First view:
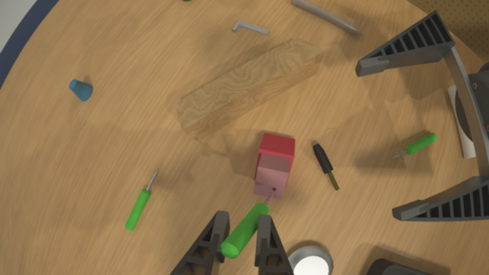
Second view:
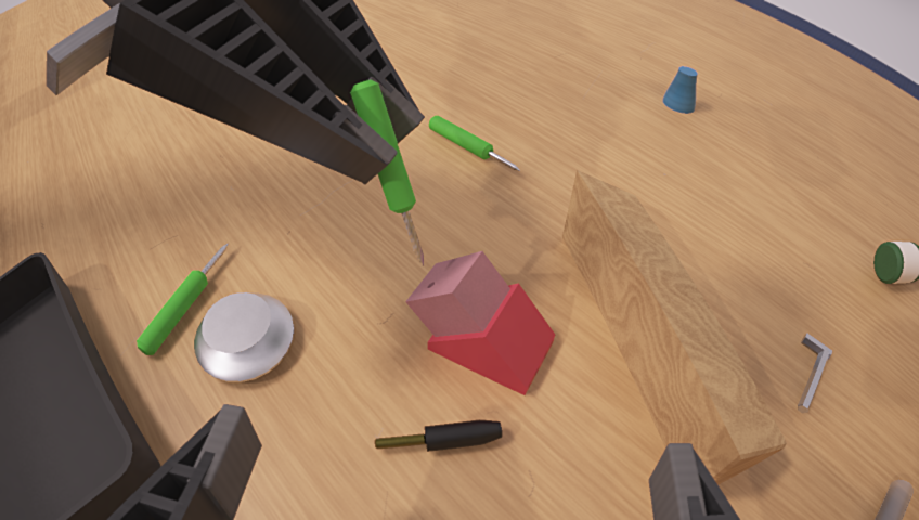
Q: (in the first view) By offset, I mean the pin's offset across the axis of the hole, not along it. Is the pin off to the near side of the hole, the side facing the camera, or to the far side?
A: near

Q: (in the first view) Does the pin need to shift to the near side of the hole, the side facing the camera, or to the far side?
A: far

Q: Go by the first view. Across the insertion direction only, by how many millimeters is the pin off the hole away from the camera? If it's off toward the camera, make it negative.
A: -3.3 mm

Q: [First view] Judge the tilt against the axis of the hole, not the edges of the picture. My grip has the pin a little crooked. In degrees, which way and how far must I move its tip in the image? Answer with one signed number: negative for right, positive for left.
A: 13°

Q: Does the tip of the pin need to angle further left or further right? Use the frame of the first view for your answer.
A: Further left

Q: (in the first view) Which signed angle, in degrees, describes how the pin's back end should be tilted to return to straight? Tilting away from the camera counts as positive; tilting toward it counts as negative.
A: +14°

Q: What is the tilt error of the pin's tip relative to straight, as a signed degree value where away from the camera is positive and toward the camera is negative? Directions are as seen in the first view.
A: +14°
